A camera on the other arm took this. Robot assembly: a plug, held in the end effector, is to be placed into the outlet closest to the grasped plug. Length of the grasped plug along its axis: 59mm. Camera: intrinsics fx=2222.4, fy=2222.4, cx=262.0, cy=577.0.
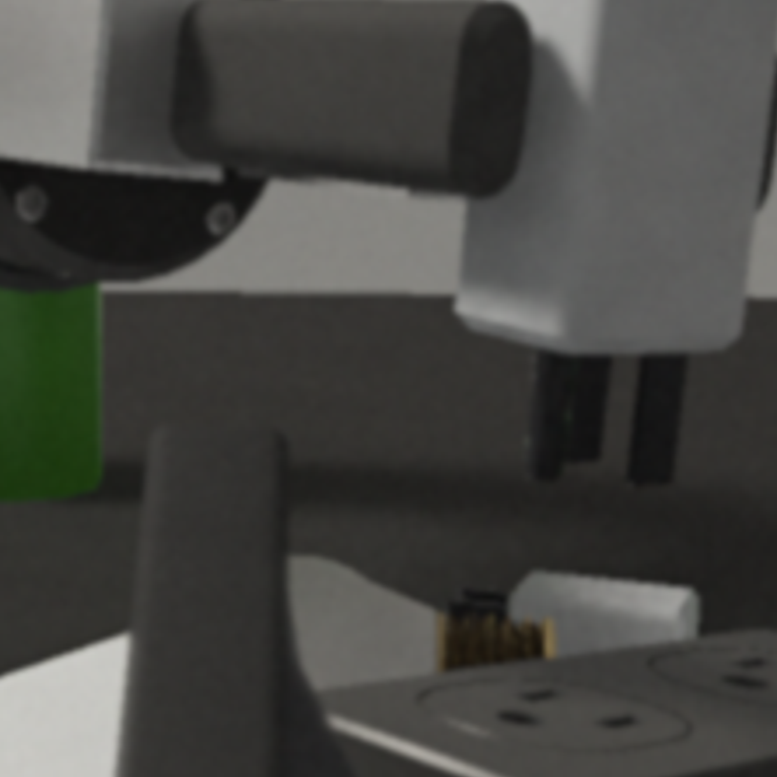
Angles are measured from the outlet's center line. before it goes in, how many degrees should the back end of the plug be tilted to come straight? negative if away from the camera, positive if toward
-2.9°
